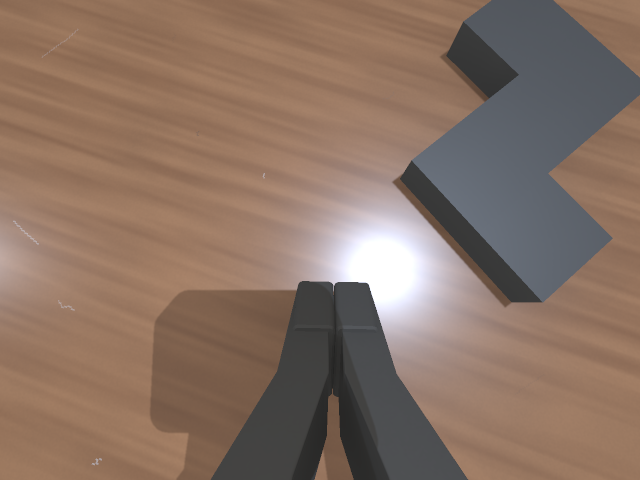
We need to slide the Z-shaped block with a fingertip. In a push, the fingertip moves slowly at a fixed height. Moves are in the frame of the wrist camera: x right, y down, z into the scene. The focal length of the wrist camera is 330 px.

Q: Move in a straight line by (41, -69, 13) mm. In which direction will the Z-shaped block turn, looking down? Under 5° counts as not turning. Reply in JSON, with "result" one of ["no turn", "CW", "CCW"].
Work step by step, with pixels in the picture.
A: The push goes from (332, 315) to (455, 100).
In the picture, it goes mostly up.
The center of mass is at (518, 134). Projected to the push's height, it's at (522, 131).
The push's line passes left of the center of mass.
Pushing up, left of the center of mass, turns it clockwise.
Answer: {"result": "CW"}
